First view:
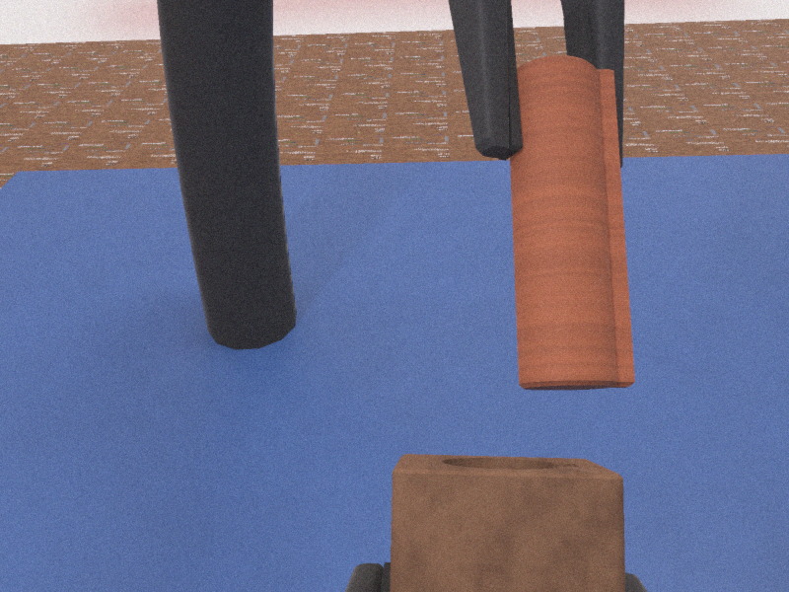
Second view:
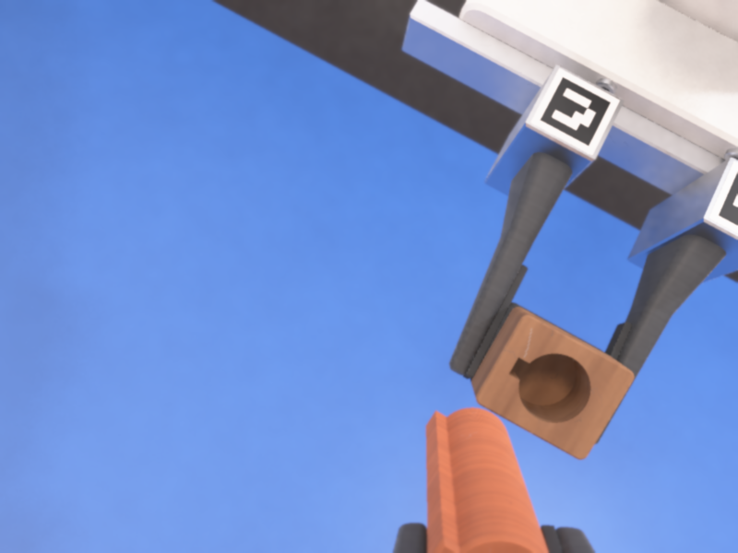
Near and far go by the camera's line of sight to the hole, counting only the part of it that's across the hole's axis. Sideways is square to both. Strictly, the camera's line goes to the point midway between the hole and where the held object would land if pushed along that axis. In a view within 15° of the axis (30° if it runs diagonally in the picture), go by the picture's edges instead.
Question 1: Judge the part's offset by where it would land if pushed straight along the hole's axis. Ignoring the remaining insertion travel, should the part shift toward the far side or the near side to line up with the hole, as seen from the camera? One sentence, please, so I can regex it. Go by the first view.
It should shift toward the near side.

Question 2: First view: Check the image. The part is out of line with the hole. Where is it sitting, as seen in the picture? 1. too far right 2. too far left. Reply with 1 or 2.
1

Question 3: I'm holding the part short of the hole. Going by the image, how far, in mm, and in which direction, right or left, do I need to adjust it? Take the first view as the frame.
9 mm, left

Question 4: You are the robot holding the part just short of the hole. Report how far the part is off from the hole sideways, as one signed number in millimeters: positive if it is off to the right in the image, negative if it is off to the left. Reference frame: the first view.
+9 mm

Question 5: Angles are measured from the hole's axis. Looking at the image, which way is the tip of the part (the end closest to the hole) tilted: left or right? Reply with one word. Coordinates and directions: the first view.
right

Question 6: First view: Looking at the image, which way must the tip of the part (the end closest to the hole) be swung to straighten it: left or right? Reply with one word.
left

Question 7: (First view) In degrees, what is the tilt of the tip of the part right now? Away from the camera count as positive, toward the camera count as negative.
-2.7°

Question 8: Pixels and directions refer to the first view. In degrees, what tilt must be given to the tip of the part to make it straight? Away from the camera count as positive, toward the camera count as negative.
+2.7°

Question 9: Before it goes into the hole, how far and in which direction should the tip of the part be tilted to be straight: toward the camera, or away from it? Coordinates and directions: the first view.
2.7° away from the camera
